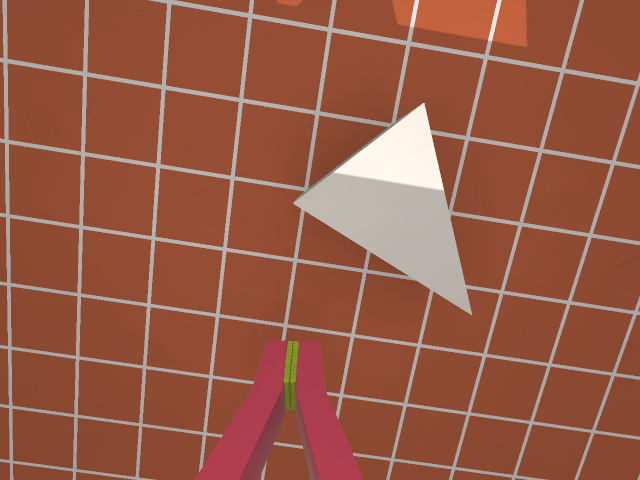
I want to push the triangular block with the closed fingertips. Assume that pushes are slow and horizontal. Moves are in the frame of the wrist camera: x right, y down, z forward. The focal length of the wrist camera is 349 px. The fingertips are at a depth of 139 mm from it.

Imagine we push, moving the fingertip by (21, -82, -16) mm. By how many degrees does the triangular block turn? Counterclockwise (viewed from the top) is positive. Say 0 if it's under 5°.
-54

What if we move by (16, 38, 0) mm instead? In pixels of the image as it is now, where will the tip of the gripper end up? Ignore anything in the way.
(334, 449)
